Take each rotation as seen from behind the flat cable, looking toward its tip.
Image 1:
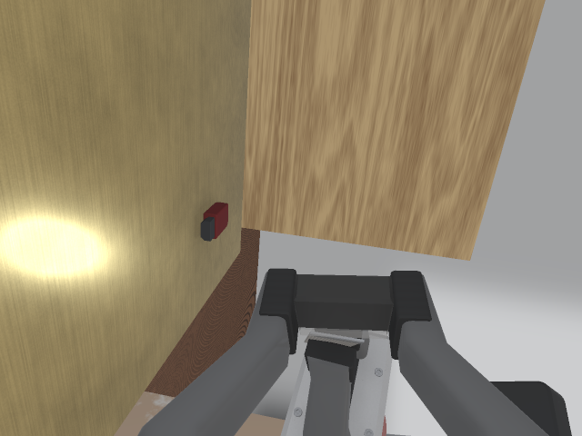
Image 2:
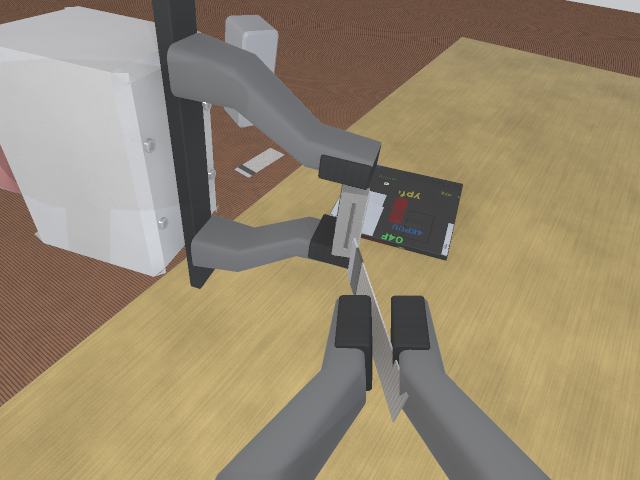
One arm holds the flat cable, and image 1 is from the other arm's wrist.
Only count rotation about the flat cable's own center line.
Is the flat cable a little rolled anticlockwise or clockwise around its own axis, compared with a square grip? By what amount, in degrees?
9.5° clockwise
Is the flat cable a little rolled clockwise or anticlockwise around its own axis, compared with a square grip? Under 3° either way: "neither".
clockwise
